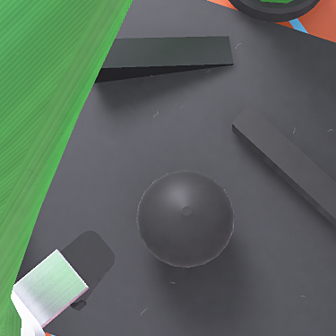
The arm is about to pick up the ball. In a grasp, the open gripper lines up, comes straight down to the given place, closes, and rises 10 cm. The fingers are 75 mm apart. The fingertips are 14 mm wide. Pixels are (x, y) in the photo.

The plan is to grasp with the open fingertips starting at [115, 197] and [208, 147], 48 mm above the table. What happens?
It slips out as the fingers close.
